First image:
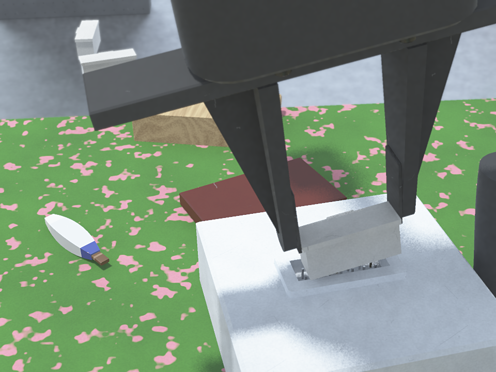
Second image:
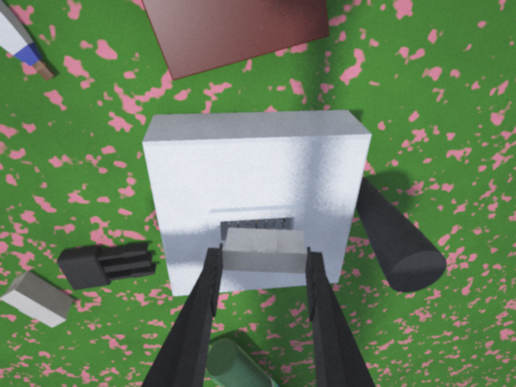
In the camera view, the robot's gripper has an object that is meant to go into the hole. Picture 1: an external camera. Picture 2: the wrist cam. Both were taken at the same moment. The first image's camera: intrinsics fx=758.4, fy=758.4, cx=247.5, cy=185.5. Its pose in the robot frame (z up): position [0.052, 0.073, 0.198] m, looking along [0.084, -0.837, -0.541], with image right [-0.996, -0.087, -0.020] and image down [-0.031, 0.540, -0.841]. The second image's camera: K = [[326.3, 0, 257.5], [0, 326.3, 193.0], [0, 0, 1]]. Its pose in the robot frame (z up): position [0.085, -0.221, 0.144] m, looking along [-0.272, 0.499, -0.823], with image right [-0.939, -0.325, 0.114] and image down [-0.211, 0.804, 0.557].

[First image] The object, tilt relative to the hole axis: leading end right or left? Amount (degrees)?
Right, 9°
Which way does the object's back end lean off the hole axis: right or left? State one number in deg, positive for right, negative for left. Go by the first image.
-9
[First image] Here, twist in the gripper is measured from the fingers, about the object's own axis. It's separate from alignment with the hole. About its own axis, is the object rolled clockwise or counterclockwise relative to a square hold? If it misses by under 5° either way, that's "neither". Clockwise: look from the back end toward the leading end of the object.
neither
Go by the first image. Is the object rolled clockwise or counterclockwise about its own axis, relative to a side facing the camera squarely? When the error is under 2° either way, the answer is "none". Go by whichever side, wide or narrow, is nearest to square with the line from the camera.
Counterclockwise
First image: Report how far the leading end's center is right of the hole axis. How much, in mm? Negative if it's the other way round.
3.8
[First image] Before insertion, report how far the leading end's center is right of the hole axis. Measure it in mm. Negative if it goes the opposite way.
3.8
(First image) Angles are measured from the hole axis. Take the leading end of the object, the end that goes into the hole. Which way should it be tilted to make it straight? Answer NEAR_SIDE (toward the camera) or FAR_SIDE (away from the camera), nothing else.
NEAR_SIDE
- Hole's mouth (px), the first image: (339, 263)
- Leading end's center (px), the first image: (350, 257)
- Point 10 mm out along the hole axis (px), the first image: (340, 240)
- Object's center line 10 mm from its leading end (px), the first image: (348, 235)
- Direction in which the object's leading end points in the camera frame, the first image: [0.17, 0.82, 0.55]
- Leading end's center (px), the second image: (265, 238)
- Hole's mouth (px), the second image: (257, 229)
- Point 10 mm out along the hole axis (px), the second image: (260, 244)
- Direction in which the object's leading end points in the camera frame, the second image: [0.04, -0.55, 0.84]
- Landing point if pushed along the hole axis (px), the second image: (264, 232)
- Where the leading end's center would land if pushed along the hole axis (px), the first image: (350, 266)
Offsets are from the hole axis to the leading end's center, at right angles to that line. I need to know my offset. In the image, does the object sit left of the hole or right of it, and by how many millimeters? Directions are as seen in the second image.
Right of it, 2.7 mm
